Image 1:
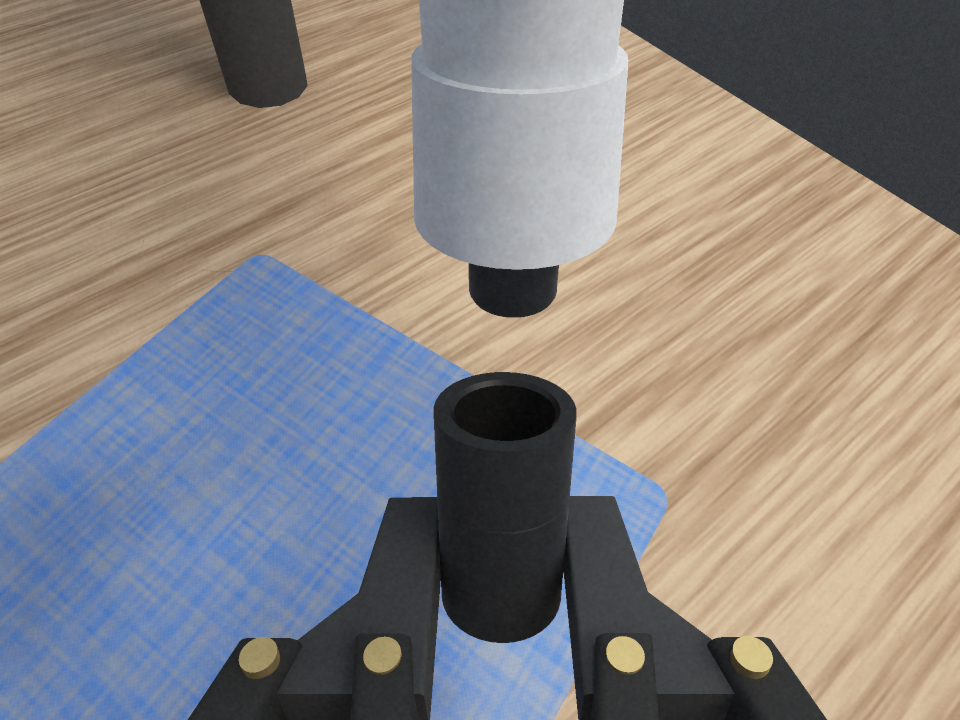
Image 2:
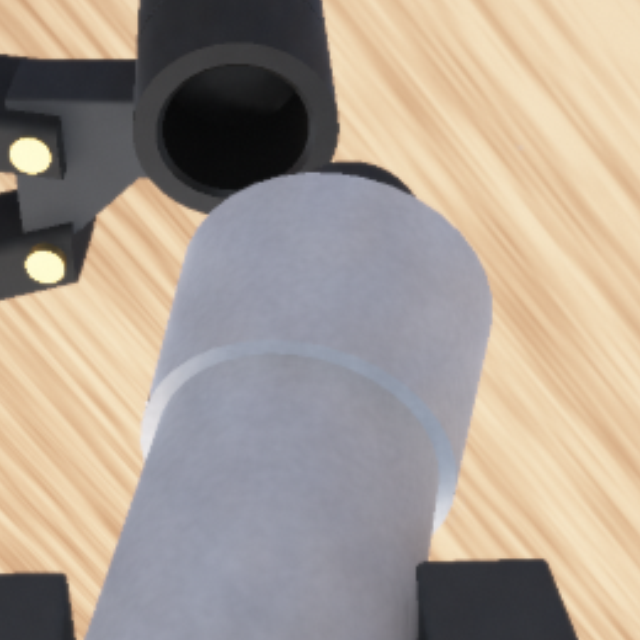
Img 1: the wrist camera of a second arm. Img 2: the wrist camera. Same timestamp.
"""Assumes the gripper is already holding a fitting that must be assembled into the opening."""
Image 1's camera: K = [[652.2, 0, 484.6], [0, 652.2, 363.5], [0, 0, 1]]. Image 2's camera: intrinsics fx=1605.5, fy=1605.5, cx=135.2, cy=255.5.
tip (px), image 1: [512, 292]
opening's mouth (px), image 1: [504, 408]
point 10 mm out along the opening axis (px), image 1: [506, 341]
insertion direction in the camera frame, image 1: [0.00, 0.87, 0.49]
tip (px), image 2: [354, 216]
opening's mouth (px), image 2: [235, 133]
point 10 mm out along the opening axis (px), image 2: [238, 195]
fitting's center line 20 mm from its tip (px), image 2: [318, 365]
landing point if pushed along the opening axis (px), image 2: [342, 136]
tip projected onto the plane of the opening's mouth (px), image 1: [510, 371]

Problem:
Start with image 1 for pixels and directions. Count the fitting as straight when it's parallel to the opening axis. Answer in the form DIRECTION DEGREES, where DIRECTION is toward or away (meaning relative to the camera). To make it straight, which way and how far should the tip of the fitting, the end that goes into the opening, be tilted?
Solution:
toward 13

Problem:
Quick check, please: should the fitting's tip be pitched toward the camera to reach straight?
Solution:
Yes

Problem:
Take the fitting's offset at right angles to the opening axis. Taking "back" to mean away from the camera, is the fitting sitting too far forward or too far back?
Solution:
too far back

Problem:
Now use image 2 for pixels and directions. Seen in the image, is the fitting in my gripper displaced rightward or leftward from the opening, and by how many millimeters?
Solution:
Rightward, 10 mm

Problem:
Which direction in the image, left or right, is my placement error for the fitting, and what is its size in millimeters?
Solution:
Right, 10 mm
